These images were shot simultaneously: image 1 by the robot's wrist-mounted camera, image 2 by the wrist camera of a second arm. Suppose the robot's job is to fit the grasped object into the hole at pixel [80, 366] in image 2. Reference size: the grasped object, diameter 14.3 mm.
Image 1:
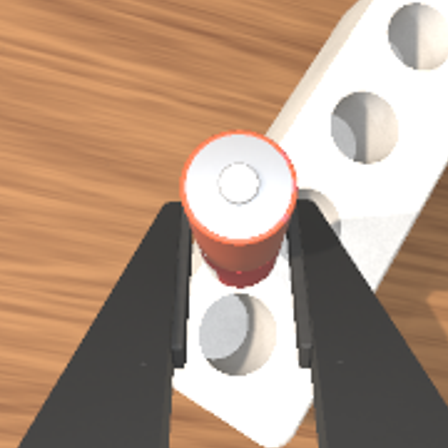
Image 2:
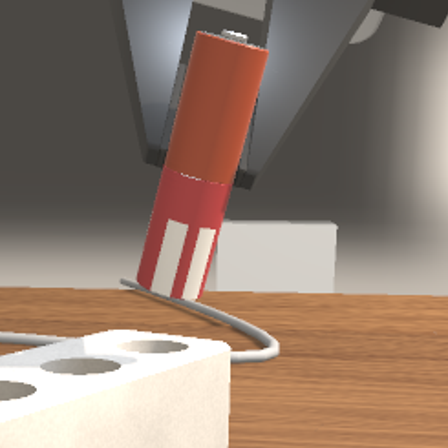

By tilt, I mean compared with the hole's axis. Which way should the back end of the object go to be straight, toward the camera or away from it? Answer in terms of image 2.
Away from the camera, by 9°.

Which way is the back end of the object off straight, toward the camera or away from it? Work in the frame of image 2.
Toward the camera, by 9°.

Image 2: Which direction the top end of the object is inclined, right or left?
It is inclined to the right.

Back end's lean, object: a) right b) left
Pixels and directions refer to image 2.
a

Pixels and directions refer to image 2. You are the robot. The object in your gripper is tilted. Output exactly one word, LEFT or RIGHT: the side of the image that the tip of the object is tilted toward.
LEFT

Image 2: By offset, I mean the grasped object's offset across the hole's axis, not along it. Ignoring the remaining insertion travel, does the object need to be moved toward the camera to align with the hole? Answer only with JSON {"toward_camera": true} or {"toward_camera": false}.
{"toward_camera": true}

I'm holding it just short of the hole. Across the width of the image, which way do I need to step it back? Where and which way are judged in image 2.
To the left.
